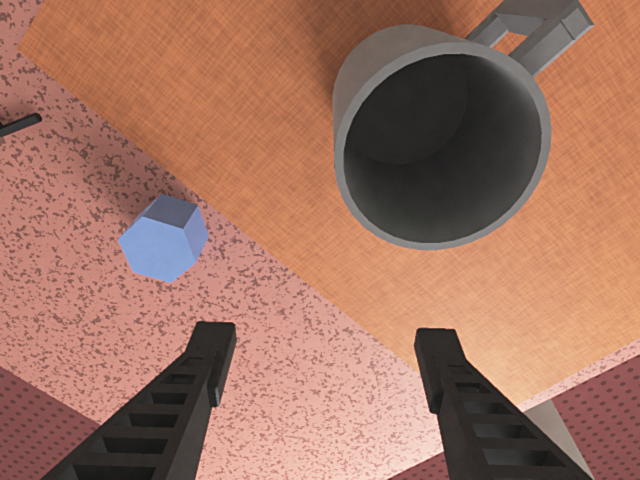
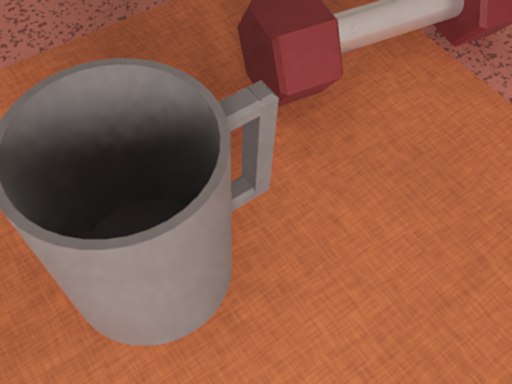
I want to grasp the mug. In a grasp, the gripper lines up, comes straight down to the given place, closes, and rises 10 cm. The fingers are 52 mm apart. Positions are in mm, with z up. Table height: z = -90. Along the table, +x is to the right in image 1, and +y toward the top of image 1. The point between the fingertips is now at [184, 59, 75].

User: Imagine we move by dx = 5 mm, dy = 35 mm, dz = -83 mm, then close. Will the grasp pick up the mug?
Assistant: Yes.

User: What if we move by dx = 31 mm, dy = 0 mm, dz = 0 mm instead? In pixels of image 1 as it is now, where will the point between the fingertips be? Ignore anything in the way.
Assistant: [432, 335]

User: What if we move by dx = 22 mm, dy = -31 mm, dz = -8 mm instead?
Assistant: [389, 389]

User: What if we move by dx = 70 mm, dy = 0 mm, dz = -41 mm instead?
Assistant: [515, 262]

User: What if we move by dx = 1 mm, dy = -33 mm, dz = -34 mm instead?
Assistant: [327, 340]

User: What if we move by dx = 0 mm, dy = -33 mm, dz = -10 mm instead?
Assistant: [325, 387]

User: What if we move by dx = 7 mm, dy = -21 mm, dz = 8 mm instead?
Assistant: [349, 406]

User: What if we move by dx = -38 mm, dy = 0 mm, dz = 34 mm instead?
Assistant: [154, 433]
